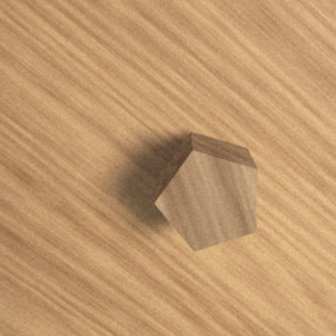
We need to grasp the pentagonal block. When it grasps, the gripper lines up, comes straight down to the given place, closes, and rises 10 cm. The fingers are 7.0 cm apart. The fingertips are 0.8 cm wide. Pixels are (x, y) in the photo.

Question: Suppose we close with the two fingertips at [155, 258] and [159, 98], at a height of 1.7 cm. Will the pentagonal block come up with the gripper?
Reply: No.
